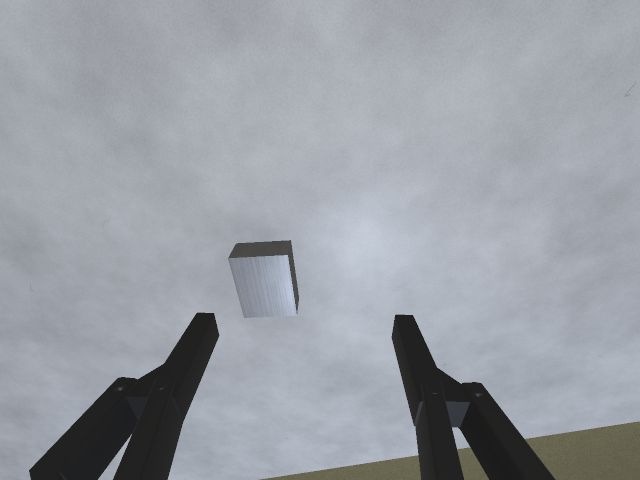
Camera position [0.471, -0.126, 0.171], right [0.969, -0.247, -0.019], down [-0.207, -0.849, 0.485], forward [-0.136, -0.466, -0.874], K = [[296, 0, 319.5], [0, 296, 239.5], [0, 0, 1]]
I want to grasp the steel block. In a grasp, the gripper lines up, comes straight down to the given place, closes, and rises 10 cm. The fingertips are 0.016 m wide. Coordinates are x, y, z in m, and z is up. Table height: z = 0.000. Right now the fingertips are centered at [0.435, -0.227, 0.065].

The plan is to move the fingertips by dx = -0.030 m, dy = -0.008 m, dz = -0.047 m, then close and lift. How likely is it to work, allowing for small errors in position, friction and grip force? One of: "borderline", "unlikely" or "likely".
borderline

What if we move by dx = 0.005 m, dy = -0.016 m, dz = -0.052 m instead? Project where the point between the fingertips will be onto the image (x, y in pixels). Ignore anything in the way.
[323, 284]

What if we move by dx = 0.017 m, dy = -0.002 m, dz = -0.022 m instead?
[338, 293]
